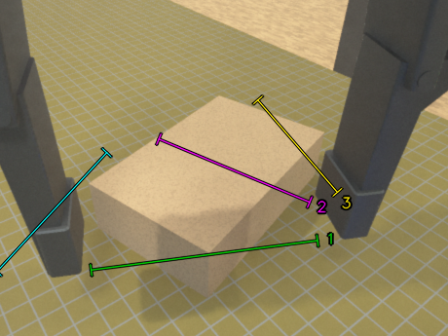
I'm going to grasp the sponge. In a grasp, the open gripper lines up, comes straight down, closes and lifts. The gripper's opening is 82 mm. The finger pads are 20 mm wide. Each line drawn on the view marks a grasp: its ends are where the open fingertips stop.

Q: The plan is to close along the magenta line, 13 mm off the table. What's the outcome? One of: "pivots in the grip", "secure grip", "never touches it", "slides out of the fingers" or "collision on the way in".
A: secure grip
